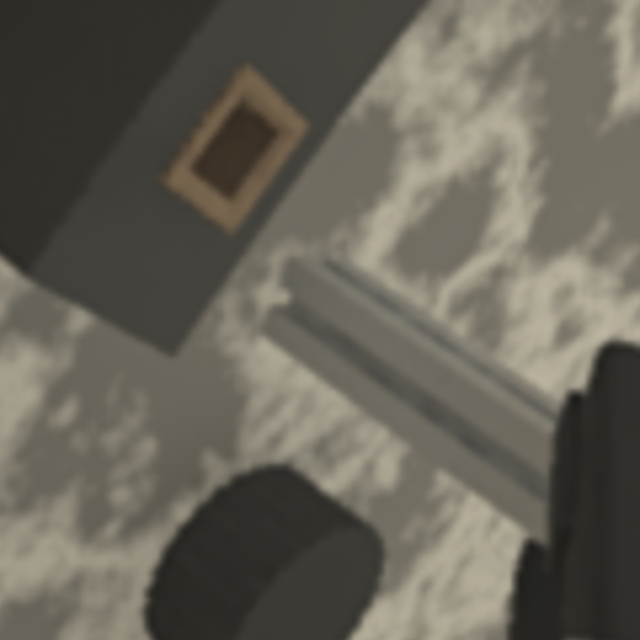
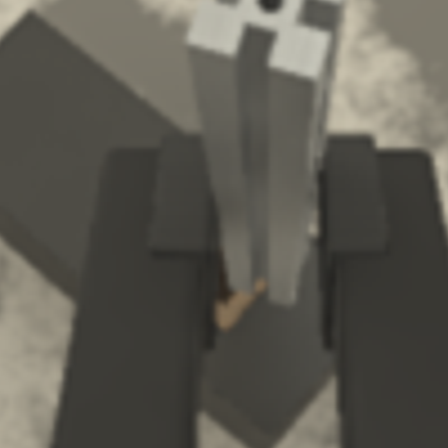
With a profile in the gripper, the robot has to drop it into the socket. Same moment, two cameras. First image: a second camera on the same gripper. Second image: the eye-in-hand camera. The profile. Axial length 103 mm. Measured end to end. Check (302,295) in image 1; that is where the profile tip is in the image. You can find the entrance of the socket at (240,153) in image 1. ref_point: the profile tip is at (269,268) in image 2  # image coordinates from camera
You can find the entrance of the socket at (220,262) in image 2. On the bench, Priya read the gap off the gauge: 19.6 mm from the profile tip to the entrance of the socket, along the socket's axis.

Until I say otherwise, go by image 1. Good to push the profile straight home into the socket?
No. Swing the profile's tail end 4° further from the camera, pivoting on its tip. Roll it 23° clockwise, as seen from its tail end. Move the profile 10 mm toward the top of the picture. Then slide it straight in.
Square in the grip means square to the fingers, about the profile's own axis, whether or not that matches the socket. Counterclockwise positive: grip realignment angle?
+17°
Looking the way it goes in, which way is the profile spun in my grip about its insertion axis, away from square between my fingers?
Clockwise
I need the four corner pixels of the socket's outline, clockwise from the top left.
(246,98), (286,135), (235,206), (192,172)
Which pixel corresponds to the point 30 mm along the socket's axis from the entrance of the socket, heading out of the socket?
(415,264)
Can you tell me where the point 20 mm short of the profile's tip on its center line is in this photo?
(422,379)
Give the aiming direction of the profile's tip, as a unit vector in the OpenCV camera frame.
[-0.76, -0.51, 0.39]
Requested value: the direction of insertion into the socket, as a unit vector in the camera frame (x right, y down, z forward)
[-0.79, -0.52, 0.32]
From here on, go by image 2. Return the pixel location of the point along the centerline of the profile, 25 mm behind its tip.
(269,233)
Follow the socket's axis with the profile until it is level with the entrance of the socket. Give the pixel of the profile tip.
(265,296)
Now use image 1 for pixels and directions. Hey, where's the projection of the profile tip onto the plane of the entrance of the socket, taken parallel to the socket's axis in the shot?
(195,221)
